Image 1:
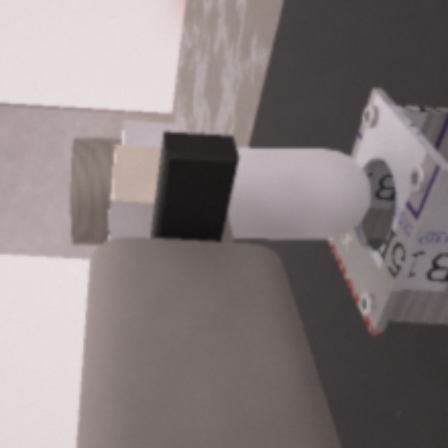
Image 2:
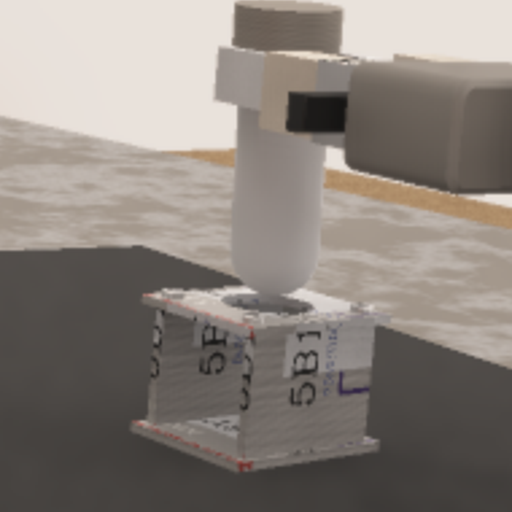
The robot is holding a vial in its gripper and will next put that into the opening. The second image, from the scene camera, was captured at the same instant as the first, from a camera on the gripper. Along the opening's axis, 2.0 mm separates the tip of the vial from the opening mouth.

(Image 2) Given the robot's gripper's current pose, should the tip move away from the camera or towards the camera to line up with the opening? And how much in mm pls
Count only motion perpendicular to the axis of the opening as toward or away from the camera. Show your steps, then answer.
Image 2: tip at (272, 294), opening at (268, 303)
Image 1: tip at (366, 194), opening at (372, 204)
Let g be the gap along the axis, d the offset away from image 2's camera, and s the offset to the right in image 2
s ≈ 0.9 mm
In image 2 it looks 2.4 mm out along the axis: 0.98 g + 0.19 d = 2.4
In image 1 it looks -2.4 mm across the axis (down is positive): -0.97 d - 0.25 s = -2.4
Solving: g = 2.0 mm, d = 2.2 mm
Answer: 2.2 mm towards

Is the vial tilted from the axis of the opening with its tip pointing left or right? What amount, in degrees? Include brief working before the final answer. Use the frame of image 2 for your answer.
Tip at (272, 294)
50 mm back along its center line: (283, 101)
If it were straight, that would be at (289, 101)
The difference has a component of 6.3 px left
At about 3.93 px/mm, that's 6.3 / 3.93 = 1.6 mm
Its tail end leans asin(1.6 / 50) = 2° that way, so its tip points right
Answer: 2° right

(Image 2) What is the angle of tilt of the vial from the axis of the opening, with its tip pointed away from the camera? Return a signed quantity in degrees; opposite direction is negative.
2
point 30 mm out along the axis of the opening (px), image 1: (256, 197)
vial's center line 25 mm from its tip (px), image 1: (268, 193)
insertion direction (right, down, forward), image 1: [1.00, 0.06, 0.01]
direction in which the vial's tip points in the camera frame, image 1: [1.00, 0.01, -0.01]
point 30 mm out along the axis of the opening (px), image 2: (278, 187)
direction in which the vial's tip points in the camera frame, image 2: [-0.06, 0.99, 0.11]
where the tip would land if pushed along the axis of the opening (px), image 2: (271, 302)
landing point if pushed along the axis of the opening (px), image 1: (373, 195)
